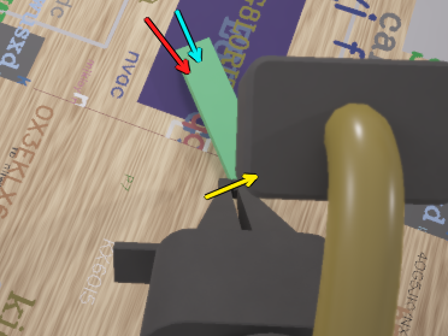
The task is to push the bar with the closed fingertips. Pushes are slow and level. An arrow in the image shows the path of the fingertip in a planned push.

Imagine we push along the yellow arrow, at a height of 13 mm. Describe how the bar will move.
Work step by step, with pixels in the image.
The push goes from (206, 197) to (255, 176).
In the image, it goes mostly right.
The center of mass is at (221, 114).
The push's line passes below the center of mass.
Pushing right, below the center of mass, turns it counterclockwise.
Answer: It slides, and turns counterclockwise by about 20° (seen from above).
